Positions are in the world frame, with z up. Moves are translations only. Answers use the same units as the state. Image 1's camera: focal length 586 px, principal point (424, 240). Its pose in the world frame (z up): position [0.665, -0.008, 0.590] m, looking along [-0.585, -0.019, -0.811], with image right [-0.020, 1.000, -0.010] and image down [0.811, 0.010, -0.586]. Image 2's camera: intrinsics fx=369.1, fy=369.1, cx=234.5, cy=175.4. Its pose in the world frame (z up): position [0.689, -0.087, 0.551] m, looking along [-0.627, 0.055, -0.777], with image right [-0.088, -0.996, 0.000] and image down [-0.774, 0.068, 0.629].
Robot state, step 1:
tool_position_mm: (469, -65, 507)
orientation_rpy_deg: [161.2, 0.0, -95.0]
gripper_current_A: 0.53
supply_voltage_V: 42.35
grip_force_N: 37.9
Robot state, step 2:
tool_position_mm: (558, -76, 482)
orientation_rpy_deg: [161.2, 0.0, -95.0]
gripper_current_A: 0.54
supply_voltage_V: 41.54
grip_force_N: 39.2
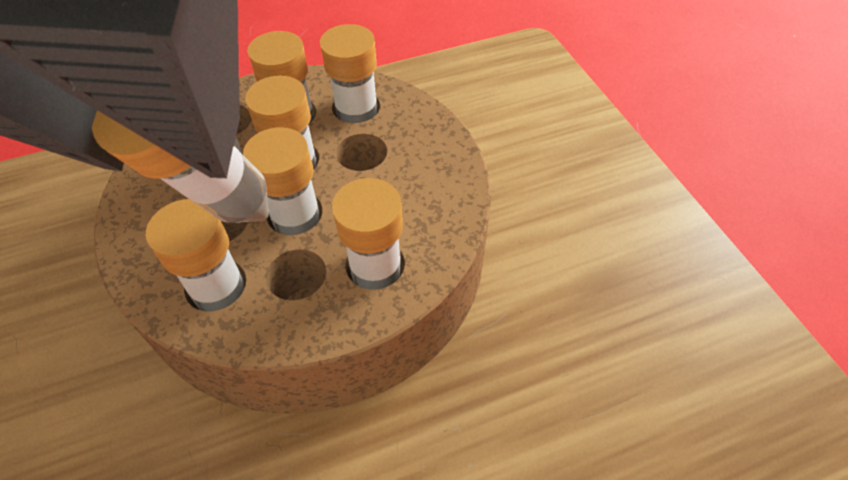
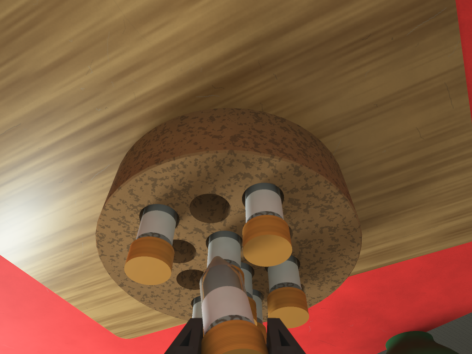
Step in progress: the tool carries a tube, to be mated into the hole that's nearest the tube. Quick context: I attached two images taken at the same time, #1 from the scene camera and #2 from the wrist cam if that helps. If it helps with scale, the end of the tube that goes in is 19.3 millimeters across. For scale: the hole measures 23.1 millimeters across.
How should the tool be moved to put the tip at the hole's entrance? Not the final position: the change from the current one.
(1, 5, -35)

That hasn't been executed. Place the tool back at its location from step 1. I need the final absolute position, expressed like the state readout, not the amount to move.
(469, -65, 507)
